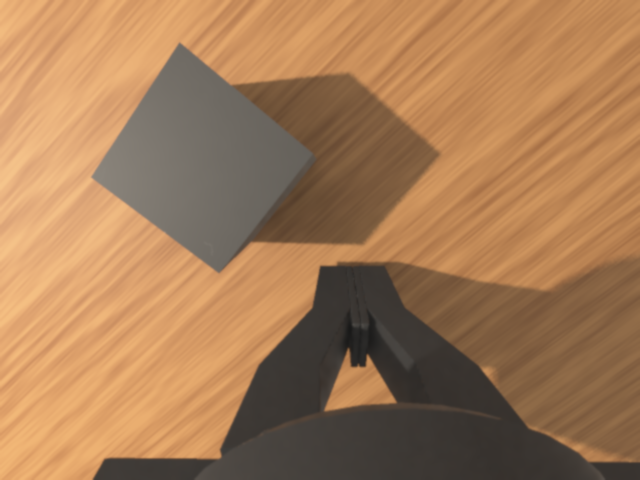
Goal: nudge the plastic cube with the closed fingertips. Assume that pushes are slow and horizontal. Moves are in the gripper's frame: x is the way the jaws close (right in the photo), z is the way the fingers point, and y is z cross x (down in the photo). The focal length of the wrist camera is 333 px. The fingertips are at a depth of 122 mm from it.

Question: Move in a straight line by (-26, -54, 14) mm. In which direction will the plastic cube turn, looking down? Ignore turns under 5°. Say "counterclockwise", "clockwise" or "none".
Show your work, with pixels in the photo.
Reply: The push goes from (351, 284) to (276, 123).
In the photo, it goes mostly up.
The center of mass is at (224, 166). Projected to the push's height, it's at (237, 167).
The push's line passes right of the center of mass.
Pushing up, right of the center of mass, turns it counterclockwise.
Answer: counterclockwise
